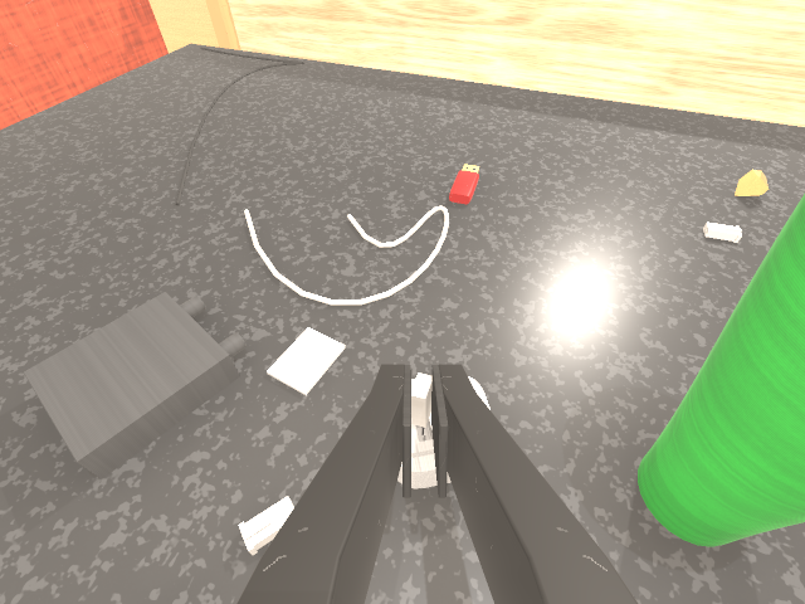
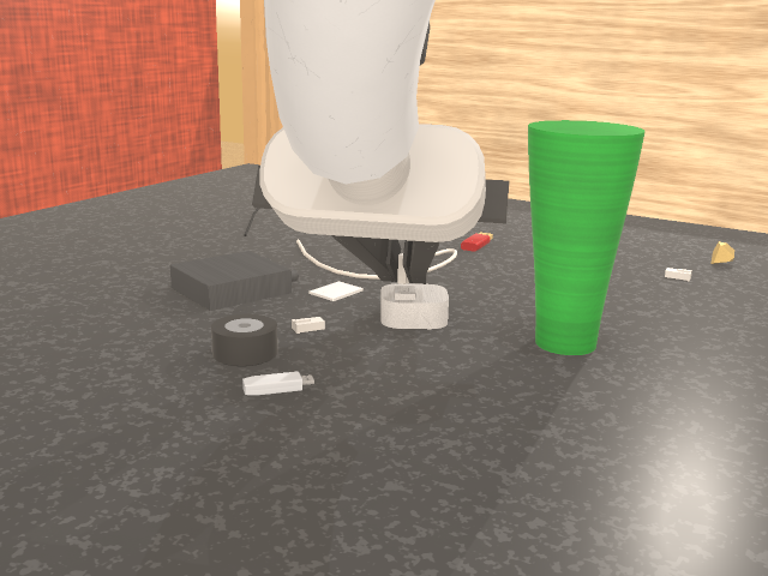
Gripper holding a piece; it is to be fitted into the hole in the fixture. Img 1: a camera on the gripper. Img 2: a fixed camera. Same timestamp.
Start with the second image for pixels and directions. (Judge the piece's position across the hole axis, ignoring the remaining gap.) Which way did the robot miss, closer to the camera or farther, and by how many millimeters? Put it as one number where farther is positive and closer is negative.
+3.6 mm
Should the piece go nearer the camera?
Yes
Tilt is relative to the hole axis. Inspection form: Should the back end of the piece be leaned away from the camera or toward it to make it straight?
The back end should be leaned 7° toward the camera.
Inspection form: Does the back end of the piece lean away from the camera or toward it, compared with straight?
The back end leans 7° away from the camera.
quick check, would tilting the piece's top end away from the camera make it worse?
yes
